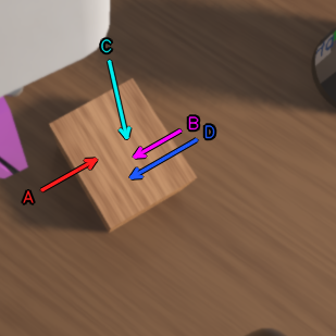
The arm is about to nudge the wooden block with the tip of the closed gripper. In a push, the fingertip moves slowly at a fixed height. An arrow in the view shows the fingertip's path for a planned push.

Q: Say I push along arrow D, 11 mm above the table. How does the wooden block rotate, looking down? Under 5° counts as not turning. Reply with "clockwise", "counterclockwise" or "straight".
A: clockwise
